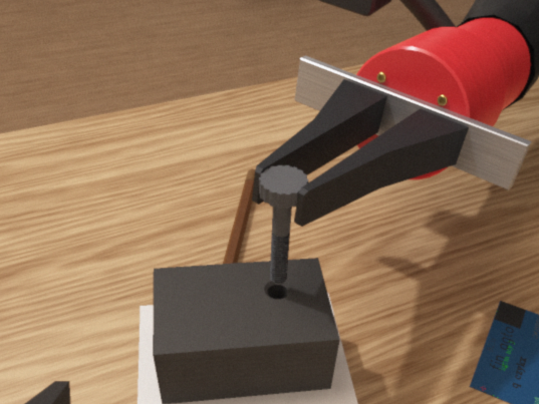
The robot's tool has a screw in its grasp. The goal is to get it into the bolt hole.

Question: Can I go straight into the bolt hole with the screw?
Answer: Yes. It's lined up and straight, so guide it straight in.
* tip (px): (278,278)
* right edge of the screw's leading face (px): (286,278)
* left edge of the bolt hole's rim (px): (267,289)
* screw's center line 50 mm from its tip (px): (283,188)
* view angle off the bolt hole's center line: 44°
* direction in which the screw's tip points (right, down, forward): [-0.04, 0.68, 0.73]
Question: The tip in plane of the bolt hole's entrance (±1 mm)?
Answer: no
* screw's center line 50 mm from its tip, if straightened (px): (283,188)
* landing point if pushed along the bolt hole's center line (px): (277,289)
